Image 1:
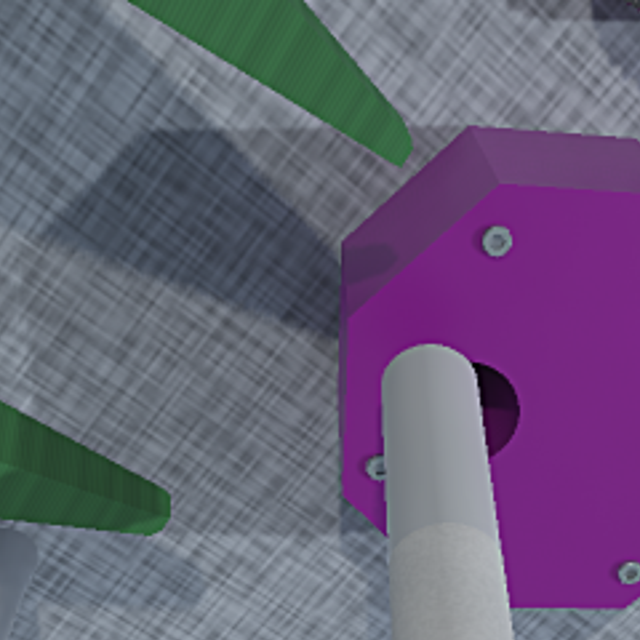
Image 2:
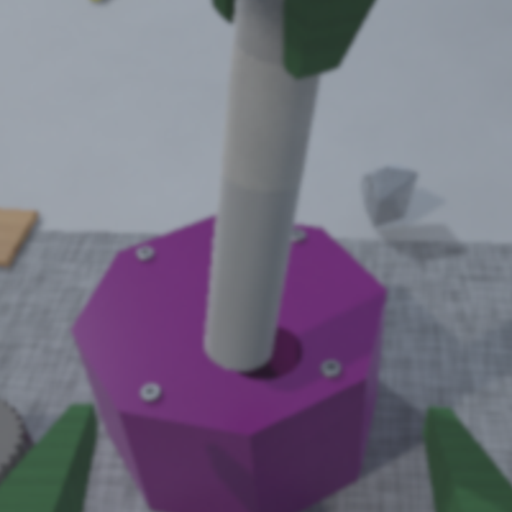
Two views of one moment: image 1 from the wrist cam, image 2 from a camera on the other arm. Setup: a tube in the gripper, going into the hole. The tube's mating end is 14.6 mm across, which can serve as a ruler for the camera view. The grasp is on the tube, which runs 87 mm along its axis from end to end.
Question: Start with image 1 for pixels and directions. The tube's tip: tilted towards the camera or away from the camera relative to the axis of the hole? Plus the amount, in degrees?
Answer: towards, 10°

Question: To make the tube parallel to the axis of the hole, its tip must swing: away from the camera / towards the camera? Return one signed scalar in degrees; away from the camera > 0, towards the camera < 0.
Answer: 10

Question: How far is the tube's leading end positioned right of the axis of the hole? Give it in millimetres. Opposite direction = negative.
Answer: -4.5

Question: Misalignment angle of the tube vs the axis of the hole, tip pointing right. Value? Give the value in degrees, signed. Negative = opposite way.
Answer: 4

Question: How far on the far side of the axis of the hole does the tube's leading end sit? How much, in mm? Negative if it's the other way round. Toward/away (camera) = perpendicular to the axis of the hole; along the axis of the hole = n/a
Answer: -12.5

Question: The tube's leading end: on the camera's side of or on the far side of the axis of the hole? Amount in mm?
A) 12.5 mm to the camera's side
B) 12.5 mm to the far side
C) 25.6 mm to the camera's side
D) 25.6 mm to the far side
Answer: A
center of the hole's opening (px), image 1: [465, 414]
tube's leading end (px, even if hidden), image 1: [429, 383]
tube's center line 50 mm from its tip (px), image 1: [449, 604]
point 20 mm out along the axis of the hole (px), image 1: [479, 465]
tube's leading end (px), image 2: [238, 350]
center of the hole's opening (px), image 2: [265, 351]
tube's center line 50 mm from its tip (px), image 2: [267, 133]
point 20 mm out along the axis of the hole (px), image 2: [260, 289]
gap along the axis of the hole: 13.8 mm
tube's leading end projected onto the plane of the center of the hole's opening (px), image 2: [242, 391]
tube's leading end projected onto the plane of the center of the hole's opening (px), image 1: [422, 351]

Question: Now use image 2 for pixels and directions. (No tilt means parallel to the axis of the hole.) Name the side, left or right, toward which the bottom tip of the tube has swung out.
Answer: left

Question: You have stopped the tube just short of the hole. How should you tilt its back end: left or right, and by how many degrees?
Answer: Left, 10°
